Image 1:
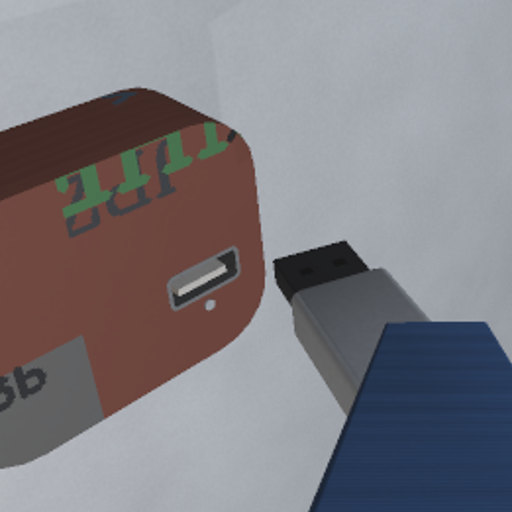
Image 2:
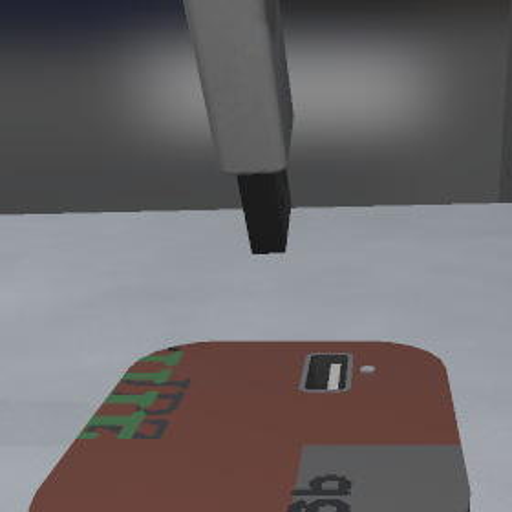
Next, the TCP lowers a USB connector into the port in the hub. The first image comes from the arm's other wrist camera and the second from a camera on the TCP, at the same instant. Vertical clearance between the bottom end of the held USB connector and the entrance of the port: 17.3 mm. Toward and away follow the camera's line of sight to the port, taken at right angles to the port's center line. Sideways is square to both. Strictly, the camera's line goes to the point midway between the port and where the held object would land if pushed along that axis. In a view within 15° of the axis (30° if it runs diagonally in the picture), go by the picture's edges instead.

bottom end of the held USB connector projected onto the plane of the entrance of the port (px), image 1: [240, 220]
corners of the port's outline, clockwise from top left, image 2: [311, 354], [348, 354], [345, 389], [304, 389]
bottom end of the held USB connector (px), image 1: [310, 261]
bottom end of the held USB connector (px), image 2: [272, 228]
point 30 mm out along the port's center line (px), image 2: [320, 136]
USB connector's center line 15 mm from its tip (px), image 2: [254, 122]

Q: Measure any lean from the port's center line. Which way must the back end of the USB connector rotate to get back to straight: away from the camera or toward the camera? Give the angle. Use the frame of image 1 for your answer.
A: Away from the camera, 16°

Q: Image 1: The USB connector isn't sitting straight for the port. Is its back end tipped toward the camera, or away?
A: Toward
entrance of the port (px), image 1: [205, 277]
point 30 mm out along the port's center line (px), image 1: [329, 361]

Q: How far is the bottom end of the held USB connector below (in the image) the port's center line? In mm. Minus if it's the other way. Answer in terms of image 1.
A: -11.1
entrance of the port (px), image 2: [327, 371]
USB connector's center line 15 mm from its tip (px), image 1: [348, 312]
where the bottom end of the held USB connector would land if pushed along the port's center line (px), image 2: [279, 349]

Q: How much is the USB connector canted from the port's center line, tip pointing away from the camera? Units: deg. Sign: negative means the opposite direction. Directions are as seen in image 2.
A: 21

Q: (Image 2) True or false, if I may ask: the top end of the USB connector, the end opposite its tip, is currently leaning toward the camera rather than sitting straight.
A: True

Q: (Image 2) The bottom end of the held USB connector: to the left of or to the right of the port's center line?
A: left
